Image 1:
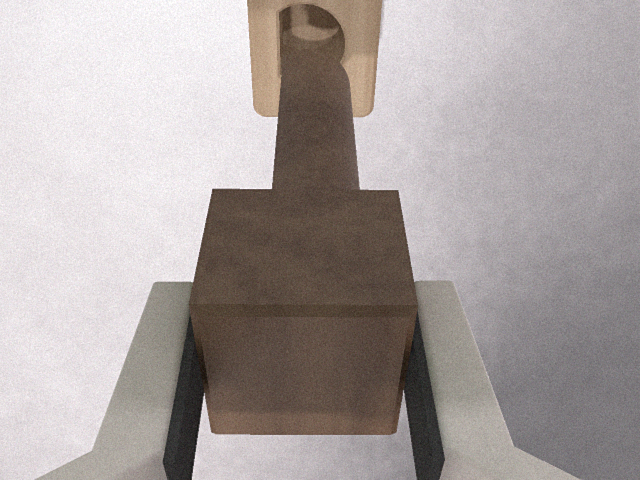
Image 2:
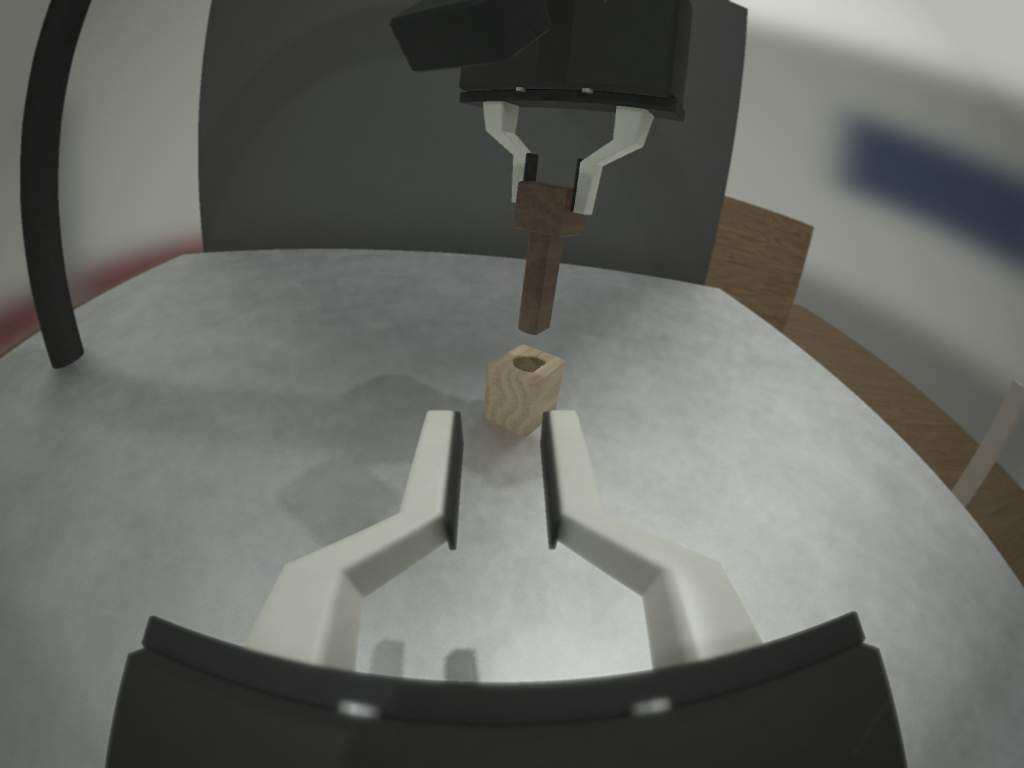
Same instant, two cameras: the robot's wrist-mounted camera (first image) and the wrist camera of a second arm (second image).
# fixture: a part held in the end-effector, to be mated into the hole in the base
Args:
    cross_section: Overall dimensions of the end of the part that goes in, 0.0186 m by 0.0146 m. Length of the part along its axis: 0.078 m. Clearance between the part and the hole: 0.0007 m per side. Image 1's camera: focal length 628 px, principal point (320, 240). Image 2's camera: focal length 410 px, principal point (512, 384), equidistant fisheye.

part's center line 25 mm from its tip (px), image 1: (307, 151)
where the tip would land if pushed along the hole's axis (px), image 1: (307, 49)
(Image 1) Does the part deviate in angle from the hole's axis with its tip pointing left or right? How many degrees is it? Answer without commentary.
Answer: 0°
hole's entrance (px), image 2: (530, 363)
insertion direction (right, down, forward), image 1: [-0.02, -0.65, 0.76]
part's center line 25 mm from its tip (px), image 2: (540, 284)
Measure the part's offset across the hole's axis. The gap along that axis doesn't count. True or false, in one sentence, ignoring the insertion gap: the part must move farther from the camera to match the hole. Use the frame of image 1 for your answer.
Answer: False, it must not move farther from the camera.
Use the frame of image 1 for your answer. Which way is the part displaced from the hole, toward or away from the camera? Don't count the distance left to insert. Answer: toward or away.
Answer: away
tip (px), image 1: (307, 89)
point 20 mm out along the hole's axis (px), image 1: (304, 84)
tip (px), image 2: (534, 328)
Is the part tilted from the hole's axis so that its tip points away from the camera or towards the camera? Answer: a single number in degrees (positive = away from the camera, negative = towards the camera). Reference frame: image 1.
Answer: 0
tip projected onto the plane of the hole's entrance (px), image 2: (529, 362)
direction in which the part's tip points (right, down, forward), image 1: [-0.01, -0.65, 0.76]
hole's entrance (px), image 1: (304, 46)
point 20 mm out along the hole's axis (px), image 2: (534, 330)
